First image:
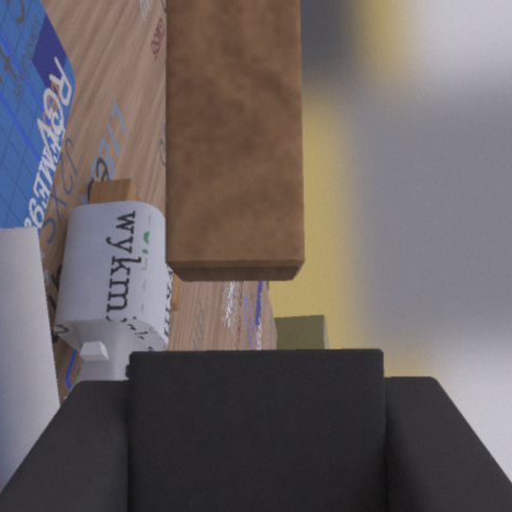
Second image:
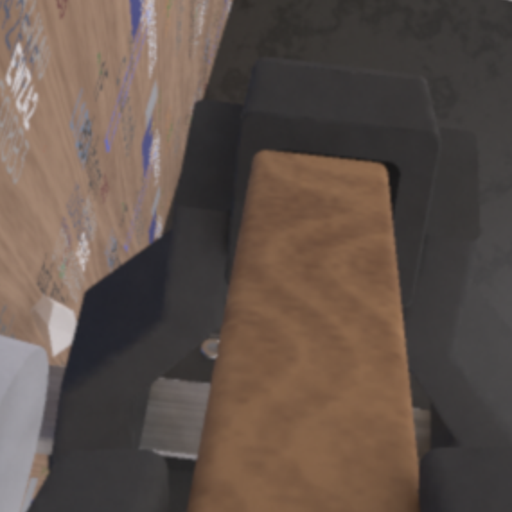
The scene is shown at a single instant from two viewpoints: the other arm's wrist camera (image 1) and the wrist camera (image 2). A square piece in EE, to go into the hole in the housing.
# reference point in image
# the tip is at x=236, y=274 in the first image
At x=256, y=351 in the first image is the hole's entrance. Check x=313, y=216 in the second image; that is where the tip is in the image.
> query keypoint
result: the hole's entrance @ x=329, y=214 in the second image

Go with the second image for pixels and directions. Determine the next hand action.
Shift the square piece 2 mm right and 4 mm to the far side. Then push it straight in.
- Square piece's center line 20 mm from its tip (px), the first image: x=235, y=123
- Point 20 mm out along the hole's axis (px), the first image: x=254, y=189
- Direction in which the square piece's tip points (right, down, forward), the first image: [0.01, 0.99, -0.12]
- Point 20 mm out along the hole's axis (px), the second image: x=328, y=281
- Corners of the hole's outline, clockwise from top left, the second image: x=272, y=147, x=402, y=163, x=383, y=278, x=259, y=263
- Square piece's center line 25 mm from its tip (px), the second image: x=309, y=309
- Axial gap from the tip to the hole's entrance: 10 mm
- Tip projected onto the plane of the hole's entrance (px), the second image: x=315, y=186
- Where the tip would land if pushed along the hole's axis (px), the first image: x=237, y=351
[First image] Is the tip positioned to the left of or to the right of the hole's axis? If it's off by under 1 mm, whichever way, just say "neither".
Left
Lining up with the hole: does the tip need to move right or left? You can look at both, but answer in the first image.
Right
